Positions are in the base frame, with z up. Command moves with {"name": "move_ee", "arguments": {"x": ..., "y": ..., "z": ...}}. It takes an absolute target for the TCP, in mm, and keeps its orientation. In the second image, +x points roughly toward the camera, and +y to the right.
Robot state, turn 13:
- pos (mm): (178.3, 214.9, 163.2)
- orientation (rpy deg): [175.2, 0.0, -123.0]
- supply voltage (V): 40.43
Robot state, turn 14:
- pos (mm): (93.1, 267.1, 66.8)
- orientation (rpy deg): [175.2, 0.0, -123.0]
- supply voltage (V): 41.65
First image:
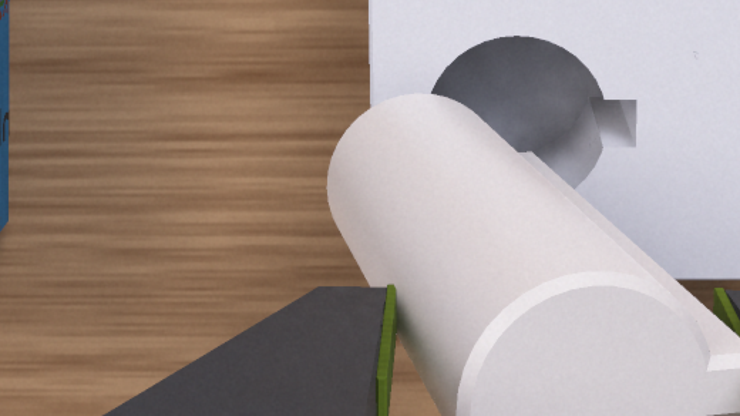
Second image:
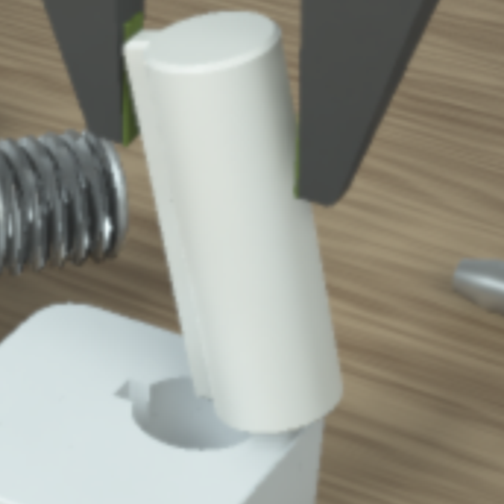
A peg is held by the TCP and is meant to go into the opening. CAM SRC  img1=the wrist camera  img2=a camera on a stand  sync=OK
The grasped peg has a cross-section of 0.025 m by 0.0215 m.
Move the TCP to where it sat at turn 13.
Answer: {"name": "move_ee", "arguments": {"x": 178.3, "y": 214.9, "z": 163.2}}

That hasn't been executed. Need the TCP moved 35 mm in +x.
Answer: {"name": "move_ee", "arguments": {"x": 128.1, "y": 267.1, "z": 66.8}}

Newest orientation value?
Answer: [175.2, 0.0, -123.0]
